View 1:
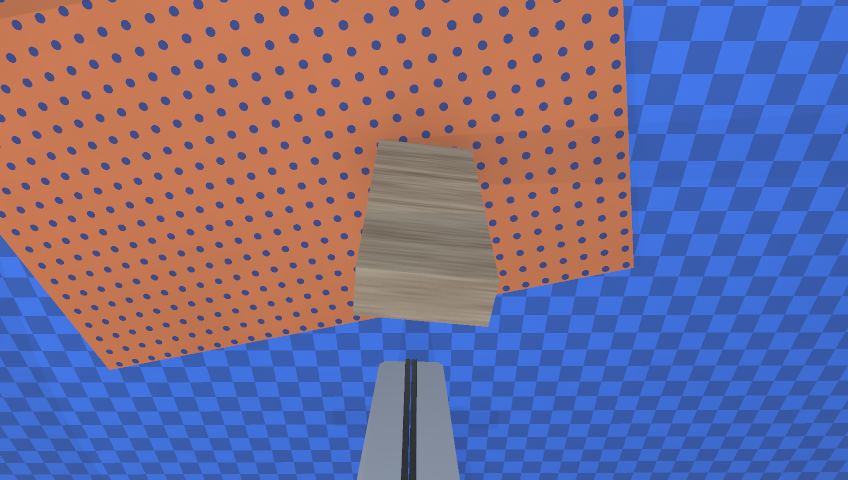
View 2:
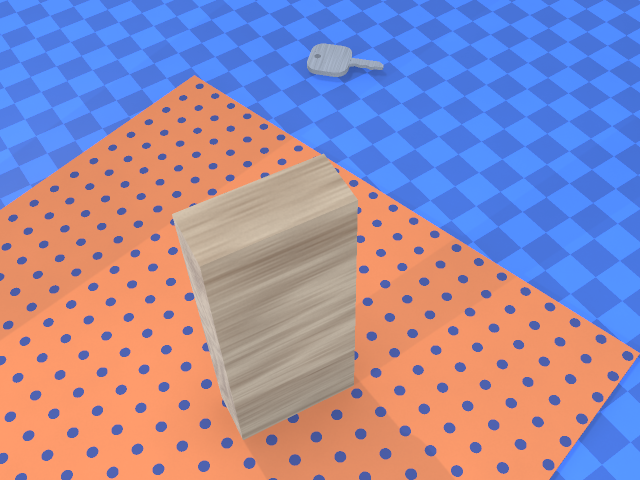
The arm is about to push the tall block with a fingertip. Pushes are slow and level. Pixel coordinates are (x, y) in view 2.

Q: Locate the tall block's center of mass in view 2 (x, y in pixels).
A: (278, 314)

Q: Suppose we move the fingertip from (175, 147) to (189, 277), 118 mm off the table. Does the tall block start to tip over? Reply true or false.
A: true
